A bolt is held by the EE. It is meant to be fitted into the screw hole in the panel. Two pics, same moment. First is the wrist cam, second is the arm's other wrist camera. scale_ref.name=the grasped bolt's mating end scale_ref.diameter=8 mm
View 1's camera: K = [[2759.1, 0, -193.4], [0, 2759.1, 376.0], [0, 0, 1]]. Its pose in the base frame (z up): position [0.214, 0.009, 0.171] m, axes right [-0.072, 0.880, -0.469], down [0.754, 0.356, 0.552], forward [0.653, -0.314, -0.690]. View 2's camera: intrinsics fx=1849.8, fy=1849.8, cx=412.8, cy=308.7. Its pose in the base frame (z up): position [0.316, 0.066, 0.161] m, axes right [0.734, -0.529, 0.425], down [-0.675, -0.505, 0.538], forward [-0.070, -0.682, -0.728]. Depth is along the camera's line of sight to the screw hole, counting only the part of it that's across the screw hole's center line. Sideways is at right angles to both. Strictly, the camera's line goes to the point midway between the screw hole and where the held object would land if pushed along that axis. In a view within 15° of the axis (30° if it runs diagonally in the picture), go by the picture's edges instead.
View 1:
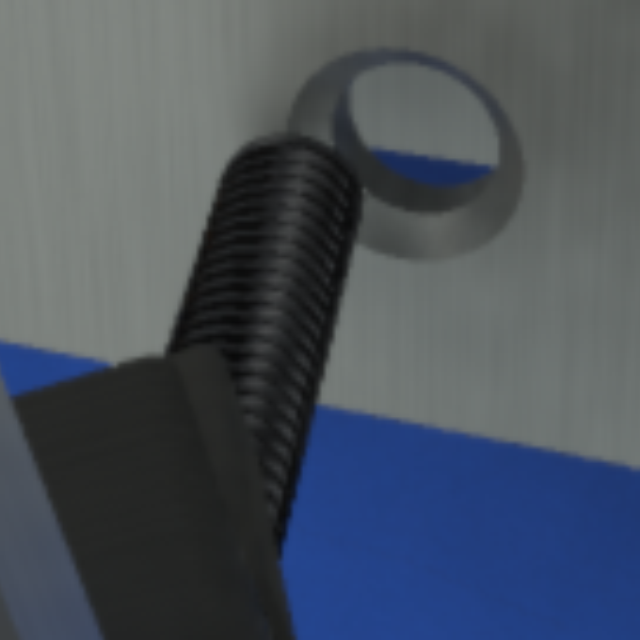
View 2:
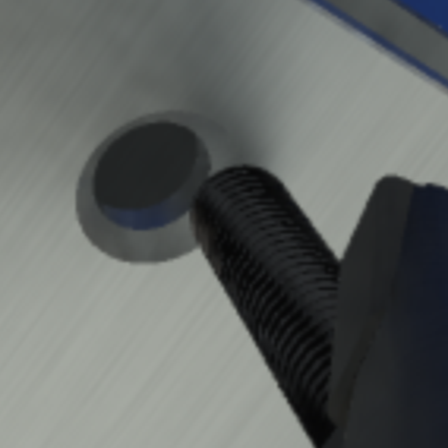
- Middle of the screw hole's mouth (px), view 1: (402, 157)
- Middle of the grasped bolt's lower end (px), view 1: (292, 191)
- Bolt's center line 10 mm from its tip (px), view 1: (261, 303)
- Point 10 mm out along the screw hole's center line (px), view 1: (339, 255)
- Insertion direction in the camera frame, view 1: [0.47, -0.55, 0.69]
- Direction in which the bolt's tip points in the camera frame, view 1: [0.29, -0.62, 0.73]
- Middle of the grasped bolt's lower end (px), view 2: (239, 211)
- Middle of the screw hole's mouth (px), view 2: (160, 189)
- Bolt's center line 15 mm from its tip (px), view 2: (292, 294)
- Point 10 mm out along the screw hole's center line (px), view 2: (207, 259)
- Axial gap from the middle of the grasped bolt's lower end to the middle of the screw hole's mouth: 0.21 cm
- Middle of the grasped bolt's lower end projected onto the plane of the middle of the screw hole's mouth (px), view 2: (229, 197)
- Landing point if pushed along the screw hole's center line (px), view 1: (305, 171)
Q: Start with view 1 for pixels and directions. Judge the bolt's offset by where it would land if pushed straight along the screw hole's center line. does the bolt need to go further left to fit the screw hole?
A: no
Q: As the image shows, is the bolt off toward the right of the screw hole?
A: No
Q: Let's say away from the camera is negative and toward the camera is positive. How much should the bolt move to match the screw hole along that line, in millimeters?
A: +4.2 mm
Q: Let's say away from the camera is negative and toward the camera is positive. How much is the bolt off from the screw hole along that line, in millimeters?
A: -4.2 mm
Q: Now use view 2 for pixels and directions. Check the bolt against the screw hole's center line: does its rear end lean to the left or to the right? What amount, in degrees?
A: Left, 1.4 degrees
